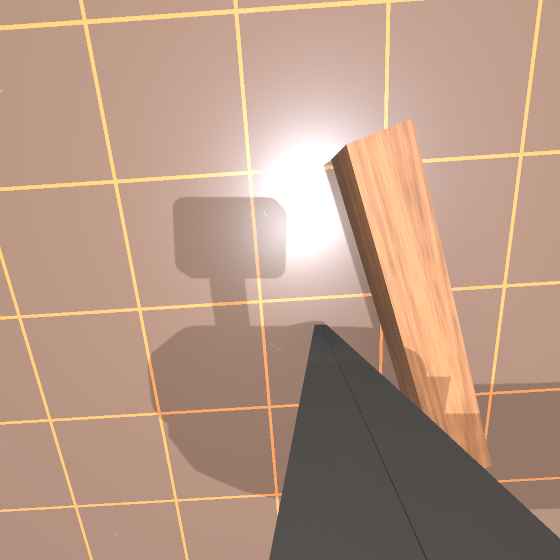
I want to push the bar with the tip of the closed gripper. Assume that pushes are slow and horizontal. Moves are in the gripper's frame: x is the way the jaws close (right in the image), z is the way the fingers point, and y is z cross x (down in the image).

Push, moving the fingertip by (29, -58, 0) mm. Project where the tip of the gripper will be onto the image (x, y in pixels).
(395, 207)

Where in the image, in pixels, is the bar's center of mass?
(413, 315)

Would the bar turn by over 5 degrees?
Yes.
